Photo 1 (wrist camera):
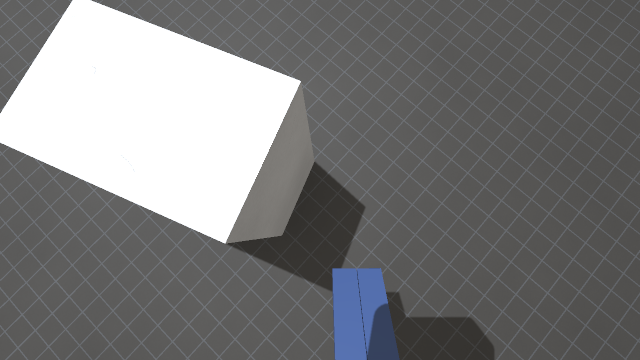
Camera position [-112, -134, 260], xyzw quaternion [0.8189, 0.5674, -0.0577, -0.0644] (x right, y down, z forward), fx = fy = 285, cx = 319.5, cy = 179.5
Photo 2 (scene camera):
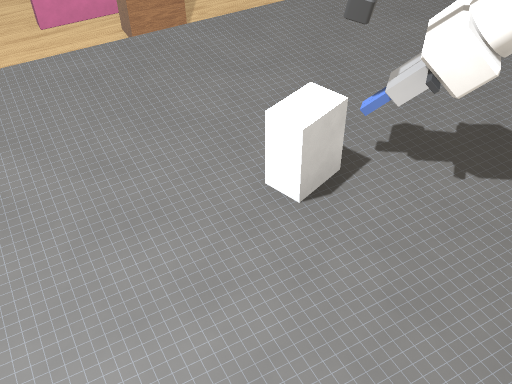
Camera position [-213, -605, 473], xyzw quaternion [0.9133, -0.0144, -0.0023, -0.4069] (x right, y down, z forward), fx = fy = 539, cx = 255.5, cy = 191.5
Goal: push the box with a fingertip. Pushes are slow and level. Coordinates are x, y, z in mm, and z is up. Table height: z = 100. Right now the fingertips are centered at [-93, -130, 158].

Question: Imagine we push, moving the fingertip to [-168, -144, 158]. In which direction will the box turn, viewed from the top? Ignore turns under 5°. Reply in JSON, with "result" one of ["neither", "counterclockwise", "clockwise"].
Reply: {"result": "counterclockwise"}

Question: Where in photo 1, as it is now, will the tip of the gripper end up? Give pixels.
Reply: [249, 99]

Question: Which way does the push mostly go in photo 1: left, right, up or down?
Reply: up

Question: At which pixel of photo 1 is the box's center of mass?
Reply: [211, 153]

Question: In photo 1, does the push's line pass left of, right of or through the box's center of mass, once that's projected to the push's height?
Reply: Right of it
